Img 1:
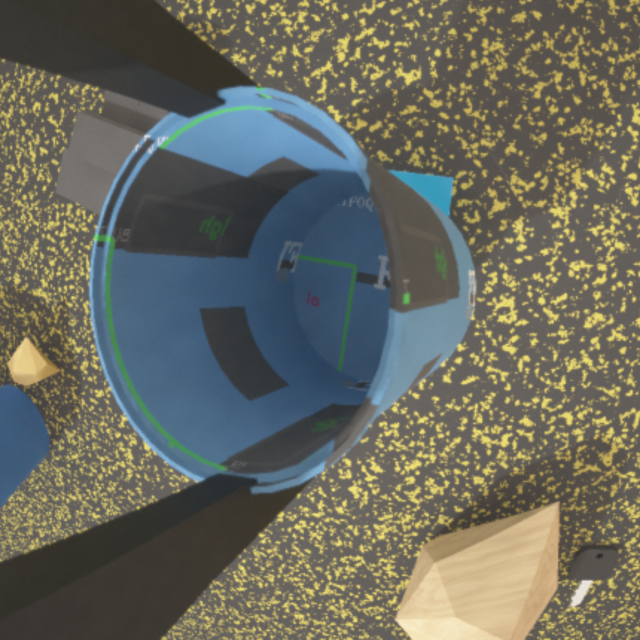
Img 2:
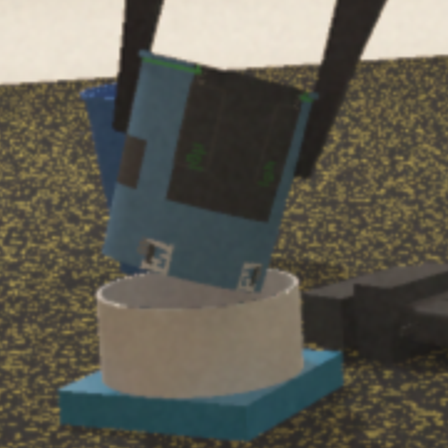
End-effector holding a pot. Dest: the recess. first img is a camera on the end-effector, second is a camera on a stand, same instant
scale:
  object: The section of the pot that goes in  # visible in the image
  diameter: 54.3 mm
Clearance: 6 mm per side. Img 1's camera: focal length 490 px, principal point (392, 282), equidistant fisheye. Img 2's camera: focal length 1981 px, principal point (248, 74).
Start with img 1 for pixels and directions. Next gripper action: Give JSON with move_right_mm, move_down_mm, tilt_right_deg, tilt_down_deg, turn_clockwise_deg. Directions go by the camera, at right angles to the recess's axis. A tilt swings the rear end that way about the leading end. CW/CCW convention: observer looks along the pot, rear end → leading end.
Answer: {"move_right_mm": -20.3, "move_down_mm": 3.7, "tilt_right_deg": 13, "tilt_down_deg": 13, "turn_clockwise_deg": 0}

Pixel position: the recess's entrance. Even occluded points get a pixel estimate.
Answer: (316, 288)

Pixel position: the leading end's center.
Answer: (377, 287)

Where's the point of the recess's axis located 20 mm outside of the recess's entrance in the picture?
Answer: (294, 308)

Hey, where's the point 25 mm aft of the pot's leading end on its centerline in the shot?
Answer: (334, 288)

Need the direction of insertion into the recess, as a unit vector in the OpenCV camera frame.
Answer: [0.14, -0.24, 0.96]

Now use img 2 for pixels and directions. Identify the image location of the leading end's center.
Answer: (181, 271)

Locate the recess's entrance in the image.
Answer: (197, 286)

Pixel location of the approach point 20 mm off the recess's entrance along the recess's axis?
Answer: (193, 228)

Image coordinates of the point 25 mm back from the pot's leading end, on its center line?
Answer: (200, 198)

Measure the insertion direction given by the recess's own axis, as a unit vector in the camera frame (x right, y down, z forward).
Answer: [0.06, 0.99, 0.10]

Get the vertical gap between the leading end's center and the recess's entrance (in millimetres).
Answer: 9.5

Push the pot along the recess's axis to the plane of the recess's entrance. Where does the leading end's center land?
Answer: (183, 299)

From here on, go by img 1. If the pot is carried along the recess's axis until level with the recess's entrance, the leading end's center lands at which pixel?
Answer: (382, 279)
